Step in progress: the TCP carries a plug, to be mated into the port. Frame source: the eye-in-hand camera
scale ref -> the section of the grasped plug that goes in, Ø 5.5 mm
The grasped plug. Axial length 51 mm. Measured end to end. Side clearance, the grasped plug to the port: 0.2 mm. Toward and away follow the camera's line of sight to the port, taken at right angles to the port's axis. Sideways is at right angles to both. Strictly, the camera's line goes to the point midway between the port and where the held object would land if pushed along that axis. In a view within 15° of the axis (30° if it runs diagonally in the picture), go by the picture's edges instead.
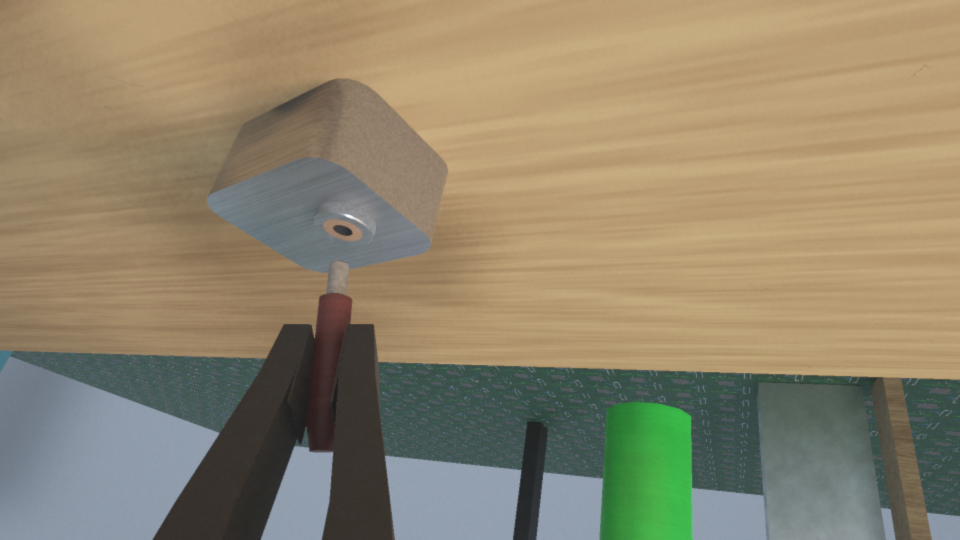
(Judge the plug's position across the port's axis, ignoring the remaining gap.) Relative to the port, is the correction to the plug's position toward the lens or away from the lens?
Away from the lens

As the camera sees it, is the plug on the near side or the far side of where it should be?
the near side

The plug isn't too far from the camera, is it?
No, it isn't.

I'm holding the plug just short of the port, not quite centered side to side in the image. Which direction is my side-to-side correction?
Leftward.

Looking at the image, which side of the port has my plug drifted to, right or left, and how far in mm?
Right, 1.9 mm

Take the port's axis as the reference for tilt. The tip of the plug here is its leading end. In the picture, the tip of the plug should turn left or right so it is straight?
right
